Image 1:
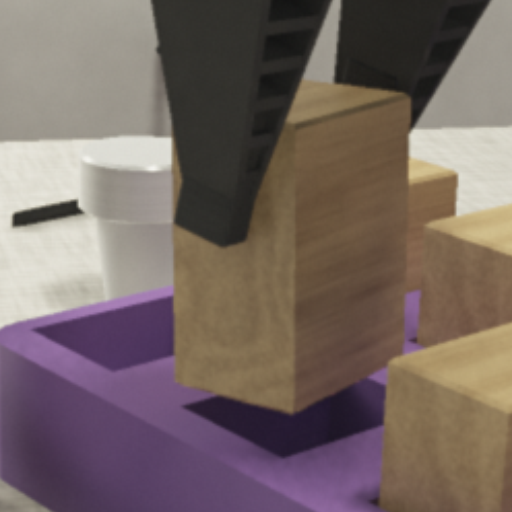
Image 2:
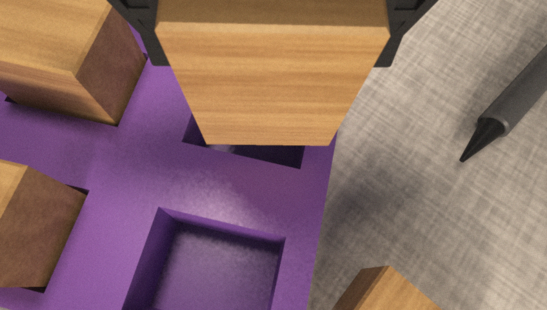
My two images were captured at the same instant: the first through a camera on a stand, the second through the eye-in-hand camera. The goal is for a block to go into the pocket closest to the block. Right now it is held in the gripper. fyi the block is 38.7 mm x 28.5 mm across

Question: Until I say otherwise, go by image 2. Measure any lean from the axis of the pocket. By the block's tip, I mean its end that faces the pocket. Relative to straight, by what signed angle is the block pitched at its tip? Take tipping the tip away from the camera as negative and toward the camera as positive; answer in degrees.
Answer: -3°
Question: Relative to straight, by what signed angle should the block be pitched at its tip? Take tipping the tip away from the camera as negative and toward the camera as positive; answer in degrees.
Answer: +3°
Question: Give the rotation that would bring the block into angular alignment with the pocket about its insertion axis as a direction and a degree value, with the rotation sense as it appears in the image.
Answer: clockwise 13 deg
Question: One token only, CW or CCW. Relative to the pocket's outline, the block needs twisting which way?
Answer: CW
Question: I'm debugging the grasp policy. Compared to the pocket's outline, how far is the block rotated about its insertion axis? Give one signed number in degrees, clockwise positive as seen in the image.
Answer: -13°
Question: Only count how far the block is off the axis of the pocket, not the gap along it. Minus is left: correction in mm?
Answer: -5.6 mm
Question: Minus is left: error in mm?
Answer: 5.6 mm
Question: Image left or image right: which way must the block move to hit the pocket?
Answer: Image left
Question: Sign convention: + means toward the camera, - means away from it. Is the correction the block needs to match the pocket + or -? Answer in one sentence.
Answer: The correction is -.
